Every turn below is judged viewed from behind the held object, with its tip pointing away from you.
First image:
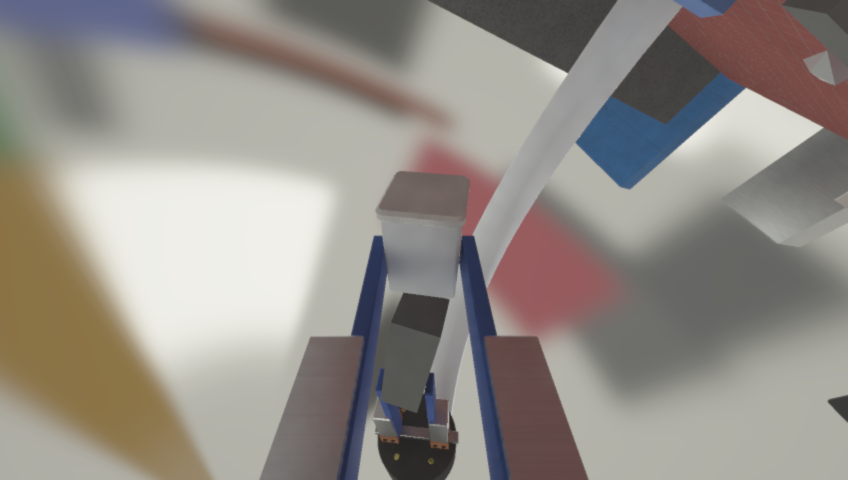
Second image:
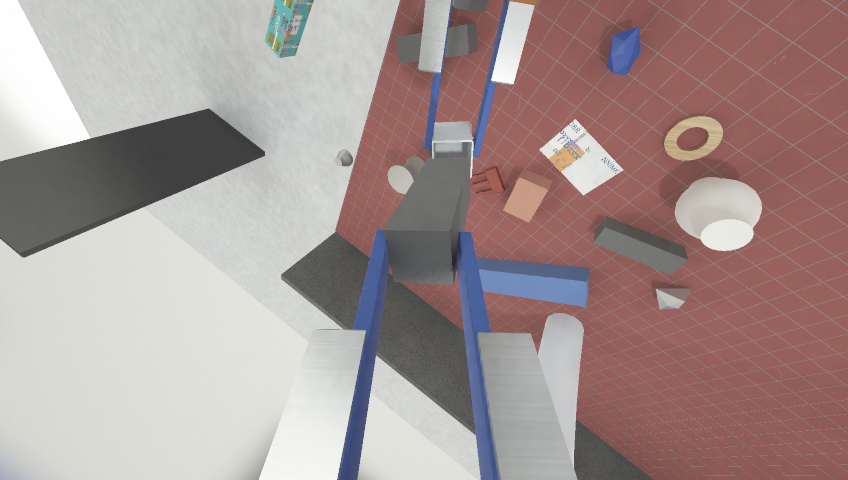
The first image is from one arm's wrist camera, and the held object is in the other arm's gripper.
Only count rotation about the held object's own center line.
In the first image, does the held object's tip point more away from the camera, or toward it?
toward

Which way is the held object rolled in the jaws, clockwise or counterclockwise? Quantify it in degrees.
counterclockwise, 7°
